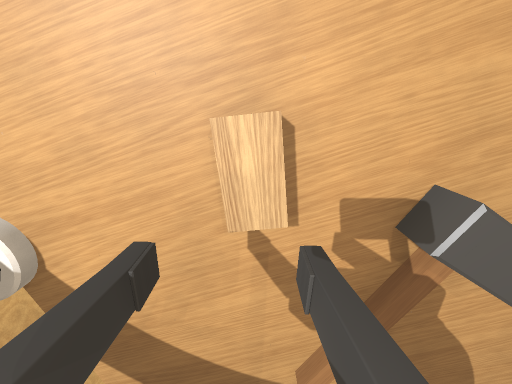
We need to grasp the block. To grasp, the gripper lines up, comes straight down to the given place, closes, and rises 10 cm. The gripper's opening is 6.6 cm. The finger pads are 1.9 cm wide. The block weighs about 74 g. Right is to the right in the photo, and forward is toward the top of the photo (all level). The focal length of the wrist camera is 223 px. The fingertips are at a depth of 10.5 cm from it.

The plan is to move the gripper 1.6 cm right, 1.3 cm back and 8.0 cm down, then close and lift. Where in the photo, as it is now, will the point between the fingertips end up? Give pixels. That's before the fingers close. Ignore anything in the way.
(258, 213)

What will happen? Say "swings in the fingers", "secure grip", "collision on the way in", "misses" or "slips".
secure grip

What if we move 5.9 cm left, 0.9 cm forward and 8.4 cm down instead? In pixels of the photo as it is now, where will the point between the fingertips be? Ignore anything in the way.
(166, 188)

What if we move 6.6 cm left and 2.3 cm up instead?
(45, 301)

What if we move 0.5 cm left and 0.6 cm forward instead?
(216, 251)

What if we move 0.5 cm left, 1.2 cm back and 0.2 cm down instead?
(219, 279)

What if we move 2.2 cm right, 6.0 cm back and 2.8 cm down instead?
(268, 309)

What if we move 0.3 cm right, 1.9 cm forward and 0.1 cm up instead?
(233, 226)

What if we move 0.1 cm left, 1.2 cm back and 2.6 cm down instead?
(232, 250)
